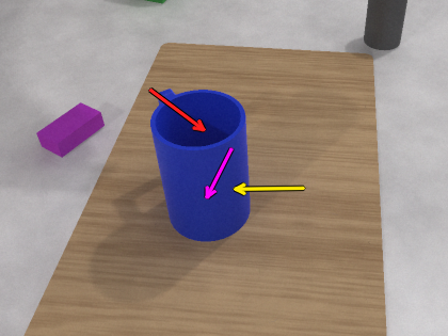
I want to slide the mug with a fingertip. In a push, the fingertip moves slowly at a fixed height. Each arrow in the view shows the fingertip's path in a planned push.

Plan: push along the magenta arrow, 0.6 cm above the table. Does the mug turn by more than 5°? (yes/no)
no
